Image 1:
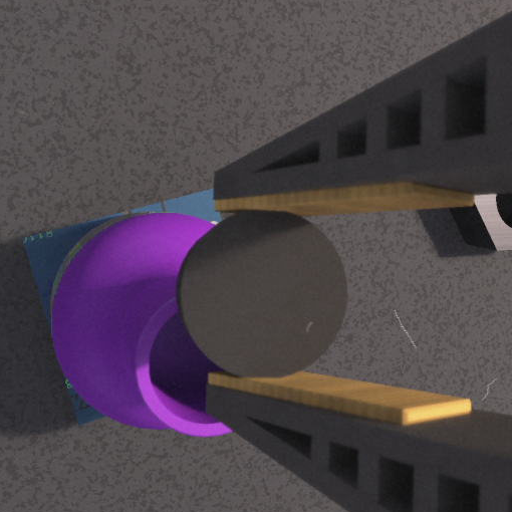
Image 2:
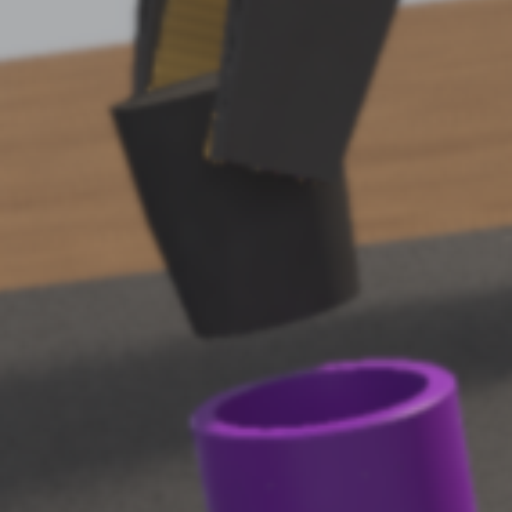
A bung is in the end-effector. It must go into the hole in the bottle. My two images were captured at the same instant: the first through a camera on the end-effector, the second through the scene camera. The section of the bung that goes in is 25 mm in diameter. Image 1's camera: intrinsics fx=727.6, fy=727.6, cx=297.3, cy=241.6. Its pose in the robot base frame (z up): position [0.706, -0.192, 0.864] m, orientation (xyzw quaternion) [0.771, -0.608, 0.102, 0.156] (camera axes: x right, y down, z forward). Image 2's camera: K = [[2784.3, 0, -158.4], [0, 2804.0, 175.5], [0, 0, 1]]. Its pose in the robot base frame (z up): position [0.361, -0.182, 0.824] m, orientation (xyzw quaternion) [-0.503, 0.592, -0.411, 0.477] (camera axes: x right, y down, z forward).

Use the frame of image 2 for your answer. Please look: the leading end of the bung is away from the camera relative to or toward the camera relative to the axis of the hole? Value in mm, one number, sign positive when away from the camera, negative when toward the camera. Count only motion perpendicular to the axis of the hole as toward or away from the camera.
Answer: 15.4
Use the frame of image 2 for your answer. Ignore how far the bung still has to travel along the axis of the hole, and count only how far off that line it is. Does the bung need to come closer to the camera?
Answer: Yes.
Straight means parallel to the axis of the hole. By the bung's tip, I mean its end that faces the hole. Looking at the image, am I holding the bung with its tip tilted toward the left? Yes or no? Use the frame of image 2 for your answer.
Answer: No
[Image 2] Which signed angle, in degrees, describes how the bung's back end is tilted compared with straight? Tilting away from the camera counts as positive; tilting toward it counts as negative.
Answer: +3°
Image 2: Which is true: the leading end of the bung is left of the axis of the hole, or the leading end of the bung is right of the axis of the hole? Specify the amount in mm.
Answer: 3.4 mm left
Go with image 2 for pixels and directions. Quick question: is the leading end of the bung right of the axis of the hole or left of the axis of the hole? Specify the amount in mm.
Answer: 3.4 mm left
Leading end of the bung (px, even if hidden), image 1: (232, 289)
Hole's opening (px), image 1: (211, 362)
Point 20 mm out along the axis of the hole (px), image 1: (236, 384)
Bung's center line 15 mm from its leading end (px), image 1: (248, 291)
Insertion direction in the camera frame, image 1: [-0.33, -0.04, 0.94]
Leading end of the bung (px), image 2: (277, 312)
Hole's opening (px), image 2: (320, 397)
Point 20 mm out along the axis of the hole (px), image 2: (292, 230)
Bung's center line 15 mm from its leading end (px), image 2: (245, 194)
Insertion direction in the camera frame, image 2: [0.19, 0.97, 0.14]
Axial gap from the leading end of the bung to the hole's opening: 7.4 mm
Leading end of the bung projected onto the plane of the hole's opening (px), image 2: (287, 371)
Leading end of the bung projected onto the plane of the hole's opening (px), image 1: (223, 285)
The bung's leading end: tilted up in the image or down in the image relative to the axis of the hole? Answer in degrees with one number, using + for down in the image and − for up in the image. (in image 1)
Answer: 5
